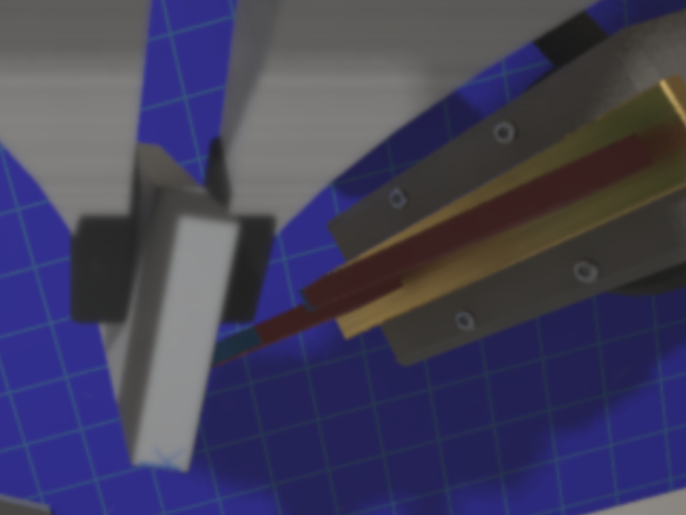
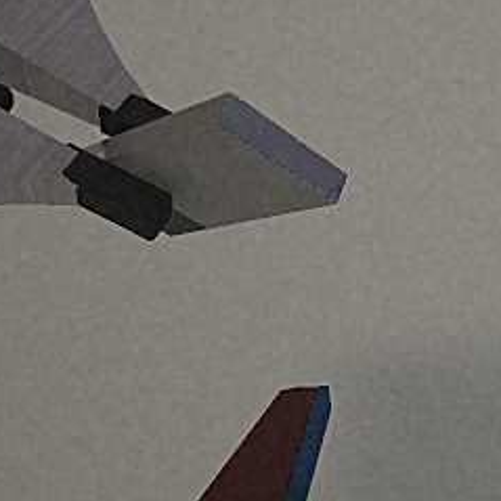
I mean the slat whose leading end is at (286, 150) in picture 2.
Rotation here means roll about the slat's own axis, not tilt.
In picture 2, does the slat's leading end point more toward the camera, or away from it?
Toward
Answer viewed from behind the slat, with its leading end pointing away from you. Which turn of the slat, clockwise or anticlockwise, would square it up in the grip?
Anticlockwise
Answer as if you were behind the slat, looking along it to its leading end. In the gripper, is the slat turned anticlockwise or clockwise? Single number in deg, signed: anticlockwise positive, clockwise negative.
-9
